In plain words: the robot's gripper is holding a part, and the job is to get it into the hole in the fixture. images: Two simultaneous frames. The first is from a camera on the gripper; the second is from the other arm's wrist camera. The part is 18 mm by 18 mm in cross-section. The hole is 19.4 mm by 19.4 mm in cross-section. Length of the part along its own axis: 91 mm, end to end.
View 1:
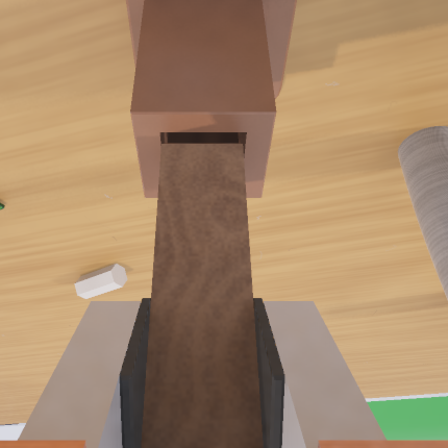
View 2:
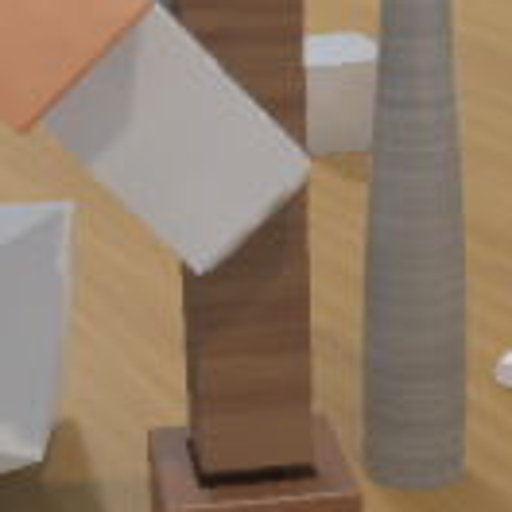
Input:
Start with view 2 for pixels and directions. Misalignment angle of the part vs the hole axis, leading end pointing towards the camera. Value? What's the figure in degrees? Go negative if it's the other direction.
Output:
0
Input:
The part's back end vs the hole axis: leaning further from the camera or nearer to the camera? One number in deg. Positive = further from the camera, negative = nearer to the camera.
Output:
0
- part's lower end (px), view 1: (202, 166)
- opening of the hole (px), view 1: (203, 160)
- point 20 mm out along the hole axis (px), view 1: (203, 231)
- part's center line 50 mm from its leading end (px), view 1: (202, 384)
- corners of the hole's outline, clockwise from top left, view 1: (159, 132), (246, 132), (241, 185), (165, 185)
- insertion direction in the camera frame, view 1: [0.00, -0.81, 0.59]
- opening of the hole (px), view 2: (250, 458)
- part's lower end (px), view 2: (249, 449)
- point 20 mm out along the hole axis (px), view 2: (246, 345)
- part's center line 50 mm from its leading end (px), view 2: (239, 155)
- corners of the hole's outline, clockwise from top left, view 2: (184, 438), (297, 428), (318, 478), (199, 489)
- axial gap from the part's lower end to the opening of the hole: 1.7 mm
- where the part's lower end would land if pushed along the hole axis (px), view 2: (250, 458)
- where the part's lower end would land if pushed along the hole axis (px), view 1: (202, 160)
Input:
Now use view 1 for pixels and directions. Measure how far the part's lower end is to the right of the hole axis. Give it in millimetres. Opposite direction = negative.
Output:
-0.3
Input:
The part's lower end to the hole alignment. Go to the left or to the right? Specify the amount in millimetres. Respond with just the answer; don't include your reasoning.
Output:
right, 0.3 mm
